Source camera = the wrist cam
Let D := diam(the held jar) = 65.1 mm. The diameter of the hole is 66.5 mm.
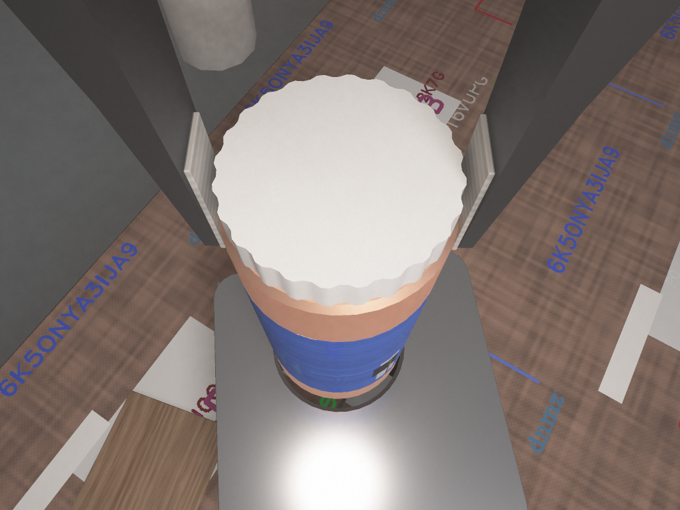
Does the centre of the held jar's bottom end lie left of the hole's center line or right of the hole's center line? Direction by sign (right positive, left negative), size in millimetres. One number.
-0.6
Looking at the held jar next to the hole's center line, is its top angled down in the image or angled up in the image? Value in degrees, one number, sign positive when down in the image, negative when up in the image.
0.0
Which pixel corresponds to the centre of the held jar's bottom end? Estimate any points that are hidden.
[337, 334]
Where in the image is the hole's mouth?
[338, 343]
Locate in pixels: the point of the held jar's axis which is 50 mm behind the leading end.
[337, 301]
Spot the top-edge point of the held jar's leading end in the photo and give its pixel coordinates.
[337, 278]
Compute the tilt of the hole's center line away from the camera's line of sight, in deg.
14.6°
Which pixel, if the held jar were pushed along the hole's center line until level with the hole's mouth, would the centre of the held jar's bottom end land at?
[337, 341]
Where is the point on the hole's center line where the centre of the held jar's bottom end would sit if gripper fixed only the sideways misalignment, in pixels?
[338, 336]
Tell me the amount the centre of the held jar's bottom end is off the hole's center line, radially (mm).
1.5 mm
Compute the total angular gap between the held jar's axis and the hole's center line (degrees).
0.0°
